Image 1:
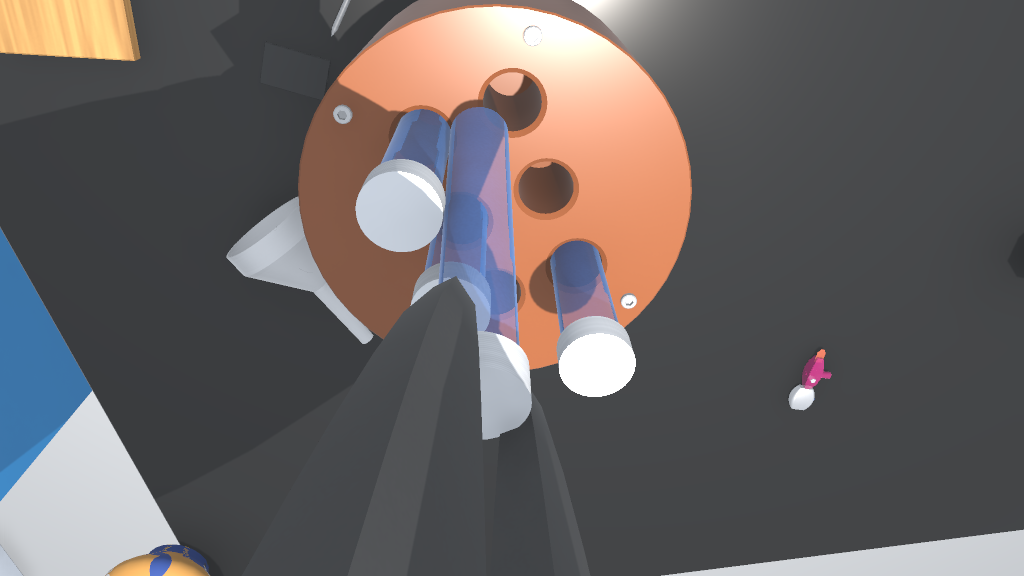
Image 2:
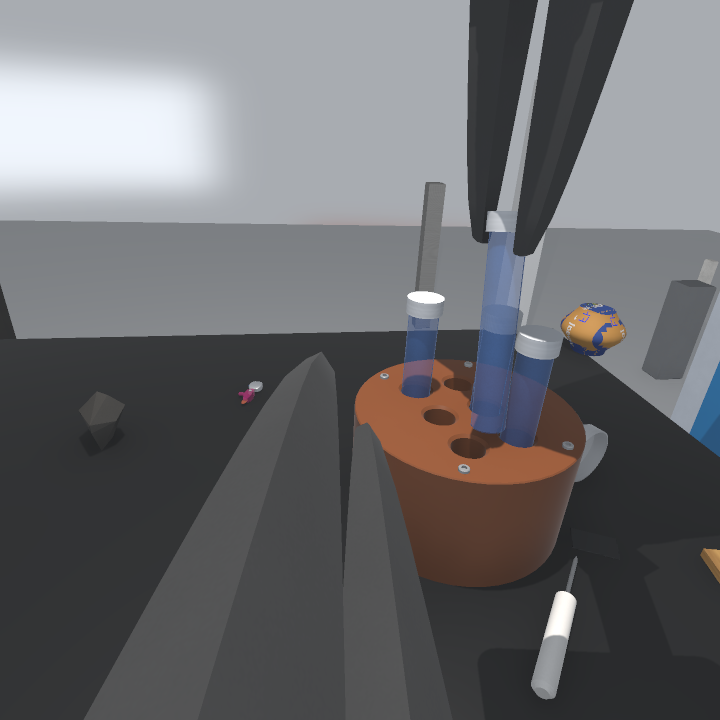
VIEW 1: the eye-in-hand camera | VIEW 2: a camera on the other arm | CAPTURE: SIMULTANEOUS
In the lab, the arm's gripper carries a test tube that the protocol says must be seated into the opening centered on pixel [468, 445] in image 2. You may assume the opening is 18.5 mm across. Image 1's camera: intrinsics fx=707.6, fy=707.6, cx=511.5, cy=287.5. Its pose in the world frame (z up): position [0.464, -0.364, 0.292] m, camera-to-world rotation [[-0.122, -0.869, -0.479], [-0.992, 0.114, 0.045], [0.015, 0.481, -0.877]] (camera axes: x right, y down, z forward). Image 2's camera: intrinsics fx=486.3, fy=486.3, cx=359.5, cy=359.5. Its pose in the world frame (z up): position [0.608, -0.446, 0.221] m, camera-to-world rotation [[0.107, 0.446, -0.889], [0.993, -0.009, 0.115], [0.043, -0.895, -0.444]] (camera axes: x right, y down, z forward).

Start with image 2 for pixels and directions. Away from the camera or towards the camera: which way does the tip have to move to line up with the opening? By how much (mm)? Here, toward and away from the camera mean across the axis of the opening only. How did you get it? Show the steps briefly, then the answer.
Image 2: tip at (487, 427), opening at (468, 445)
Image 1: tip at (479, 132), opening at (512, 103)
Let g be the gap along the axis, d the offset away from image 2's camera, and s the offset to the right in image 2
s ≈ 7.8 mm
In image 2 it looks 11.2 mm out along the axis: 0.82 g + 0.57 d - 0.01 s = 11.2
In image 1 it looks 7.8 mm out along the axis: 0.25 g + 0.91 d - 0.34 s = 7.8
Solving: g = 7.1 mm, d = 9.5 mm
Final answer: 9.5 mm towards
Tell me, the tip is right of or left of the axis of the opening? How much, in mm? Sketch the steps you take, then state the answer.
Tip at (487, 427), opening at (468, 445)
Gap along the axis ≈ 7.1 mm
Pushed straight in, it lands at (485, 438)
Its miss has a component of 15.3 px right
Scale that way ≈ 1.96 px/mm
Offset = 15.3 / 1.96 = 7.8 mm
Final answer: 7.8 mm right
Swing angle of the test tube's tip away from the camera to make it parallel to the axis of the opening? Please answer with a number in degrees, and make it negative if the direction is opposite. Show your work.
If it were straight, the test tube would be seen about 58° from end-on
It's seen about 68° from end-on
Its rear end leans 68 - 58 = 10° away from the camera, so its tip points towards the camera
Final answer: 10
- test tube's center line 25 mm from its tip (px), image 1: (478, 174)
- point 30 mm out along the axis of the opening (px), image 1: (514, 131)
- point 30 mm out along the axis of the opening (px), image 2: (477, 396)
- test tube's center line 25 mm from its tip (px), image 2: (492, 382)
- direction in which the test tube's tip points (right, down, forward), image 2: [-0.03, 0.96, 0.26]
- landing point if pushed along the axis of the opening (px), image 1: (479, 125)
